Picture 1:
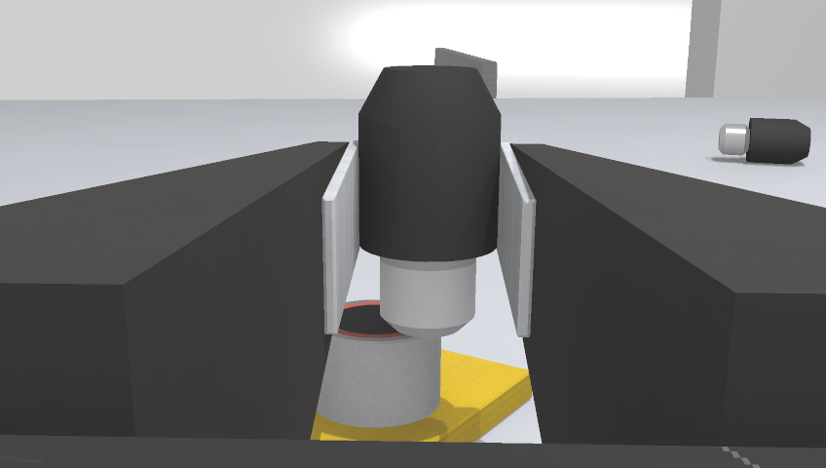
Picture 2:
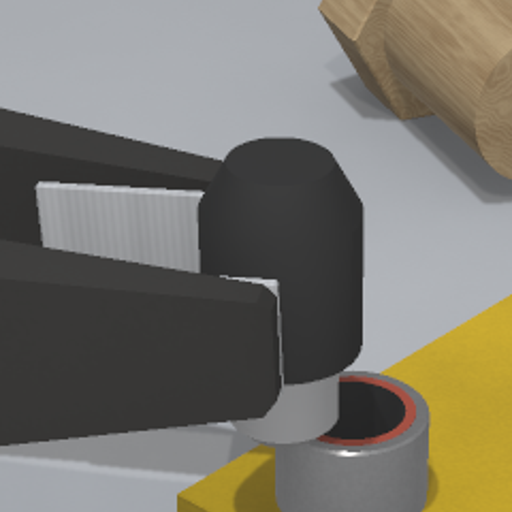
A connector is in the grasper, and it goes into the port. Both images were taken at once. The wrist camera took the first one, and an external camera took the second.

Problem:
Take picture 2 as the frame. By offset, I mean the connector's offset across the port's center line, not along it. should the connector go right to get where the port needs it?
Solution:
yes
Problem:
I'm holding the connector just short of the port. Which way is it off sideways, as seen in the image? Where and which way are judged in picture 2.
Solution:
Left.
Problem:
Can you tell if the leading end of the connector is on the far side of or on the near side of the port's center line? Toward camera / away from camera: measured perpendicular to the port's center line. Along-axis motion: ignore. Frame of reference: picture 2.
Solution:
Near side
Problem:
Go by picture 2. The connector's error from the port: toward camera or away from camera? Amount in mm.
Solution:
Toward camera, 7 mm.
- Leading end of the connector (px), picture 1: (427, 326)
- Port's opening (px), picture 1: (375, 319)
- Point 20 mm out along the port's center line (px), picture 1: (375, 206)
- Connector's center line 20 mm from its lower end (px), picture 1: (428, 206)
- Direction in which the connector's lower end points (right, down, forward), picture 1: [-0.01, 0.97, 0.24]
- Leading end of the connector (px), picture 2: (283, 426)
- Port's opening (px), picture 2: (352, 410)
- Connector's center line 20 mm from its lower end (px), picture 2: (282, 305)
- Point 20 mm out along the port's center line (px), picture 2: (353, 290)
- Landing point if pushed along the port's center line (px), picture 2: (284, 437)
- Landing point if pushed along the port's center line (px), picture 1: (427, 336)
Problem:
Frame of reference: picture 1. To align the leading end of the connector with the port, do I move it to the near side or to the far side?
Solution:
Far side
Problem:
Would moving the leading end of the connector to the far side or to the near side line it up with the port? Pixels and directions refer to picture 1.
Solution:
Far side
